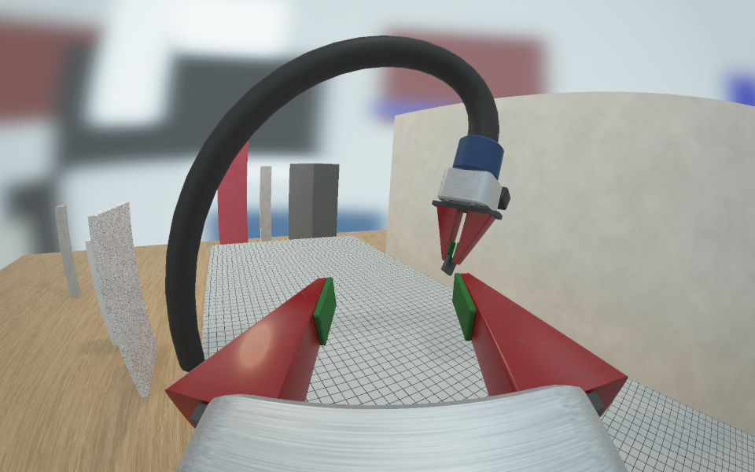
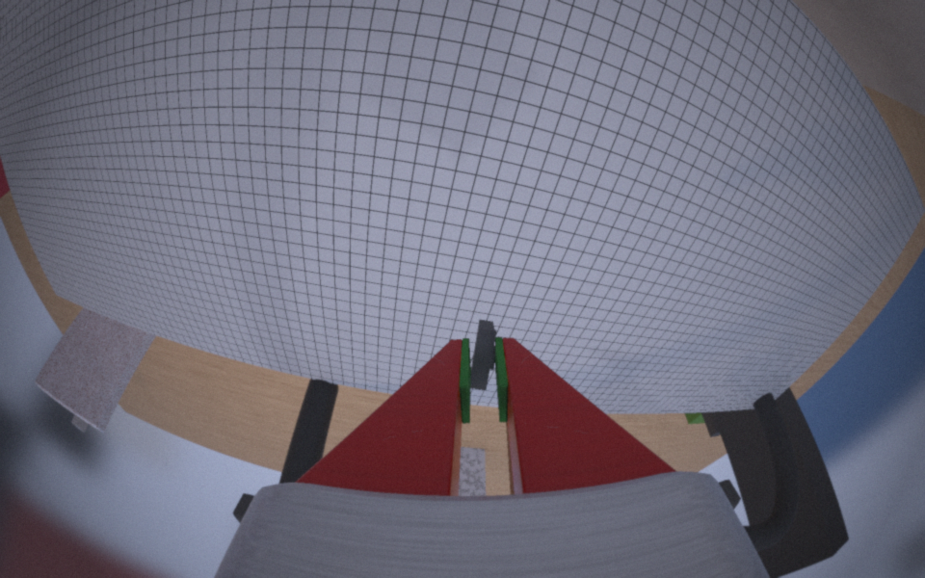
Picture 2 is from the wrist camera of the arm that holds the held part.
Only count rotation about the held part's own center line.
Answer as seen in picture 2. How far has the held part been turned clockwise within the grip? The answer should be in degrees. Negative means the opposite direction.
11

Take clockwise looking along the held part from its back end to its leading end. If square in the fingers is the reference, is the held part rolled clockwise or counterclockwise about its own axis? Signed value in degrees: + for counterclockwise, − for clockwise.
-11

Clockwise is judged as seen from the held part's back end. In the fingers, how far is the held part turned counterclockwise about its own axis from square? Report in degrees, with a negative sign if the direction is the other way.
-11

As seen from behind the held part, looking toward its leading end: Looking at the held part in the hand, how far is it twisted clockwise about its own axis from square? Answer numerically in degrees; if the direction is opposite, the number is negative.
11
